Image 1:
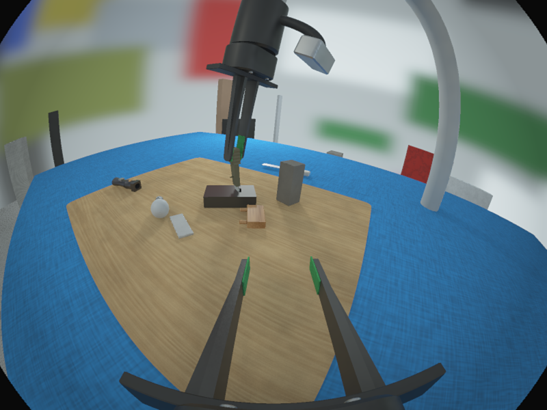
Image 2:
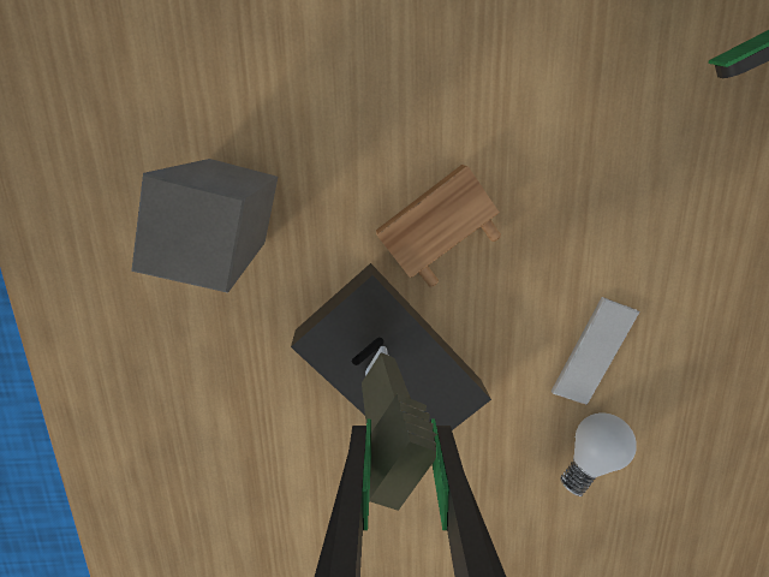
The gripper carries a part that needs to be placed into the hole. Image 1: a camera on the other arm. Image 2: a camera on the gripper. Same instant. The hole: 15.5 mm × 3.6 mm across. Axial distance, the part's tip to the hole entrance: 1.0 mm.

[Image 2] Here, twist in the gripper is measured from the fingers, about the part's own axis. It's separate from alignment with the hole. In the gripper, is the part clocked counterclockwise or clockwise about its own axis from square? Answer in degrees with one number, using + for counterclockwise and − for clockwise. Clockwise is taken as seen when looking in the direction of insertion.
-30
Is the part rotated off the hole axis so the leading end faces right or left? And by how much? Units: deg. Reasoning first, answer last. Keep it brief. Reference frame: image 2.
Leading end at (375, 360)
50 mm back along its center line: (397, 450)
If it were straight, that would be at (384, 438)
The difference has a component of 11.9 px right
At about 3.45 px/mm, that's 11.9 / 3.45 = 3.4 mm
Its rear end leans asin(3.4 / 50) = 4° that way, so its leading end points left
=> Left, 4°
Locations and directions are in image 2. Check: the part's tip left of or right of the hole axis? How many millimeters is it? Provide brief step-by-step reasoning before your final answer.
Leading end at (375, 360), hole at (367, 351)
Gap along the axis ≈ 1.0 mm
Pushed straight in, it lands at (375, 358)
Its miss has a component of 6.9 px right
Scale that way ≈ 2.59 px/mm
Offset = 6.9 / 2.59 = 2.7 mm
=> Right, 2.7 mm
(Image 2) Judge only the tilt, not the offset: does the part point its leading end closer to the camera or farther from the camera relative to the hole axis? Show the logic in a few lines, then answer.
Leading end at (375, 360)
50 mm back along its center line: (397, 450)
If it were straight, that would be at (384, 438)
The difference has a component of 13.5 px farther from the camera
At about 2.92 px/mm, that's 13.5 / 2.92 = 4.6 mm
Its rear end leans asin(4.6 / 50) = 5° that way, so its leading end points closer to the camera
=> Closer
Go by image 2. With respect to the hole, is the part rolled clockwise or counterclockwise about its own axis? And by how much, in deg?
Counterclockwise, 19°
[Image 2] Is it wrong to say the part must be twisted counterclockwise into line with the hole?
Yes
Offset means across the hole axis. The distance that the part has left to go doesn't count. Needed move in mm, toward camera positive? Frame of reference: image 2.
3.5 mm
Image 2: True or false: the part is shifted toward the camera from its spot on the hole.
False
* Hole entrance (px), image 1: (240, 190)
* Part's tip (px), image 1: (237, 189)
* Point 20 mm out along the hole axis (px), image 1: (240, 177)
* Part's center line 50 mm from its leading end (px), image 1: (233, 155)
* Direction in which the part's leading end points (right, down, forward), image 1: [0.02, 0.88, 0.48]
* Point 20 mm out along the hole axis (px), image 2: (369, 376)
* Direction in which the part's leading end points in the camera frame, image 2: [-0.14, -0.39, 0.91]
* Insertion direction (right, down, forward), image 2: [-0.07, -0.31, 0.95]
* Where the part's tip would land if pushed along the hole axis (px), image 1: (237, 190)
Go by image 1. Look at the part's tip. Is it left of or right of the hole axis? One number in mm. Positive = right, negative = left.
-4.4
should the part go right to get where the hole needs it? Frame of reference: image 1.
yes
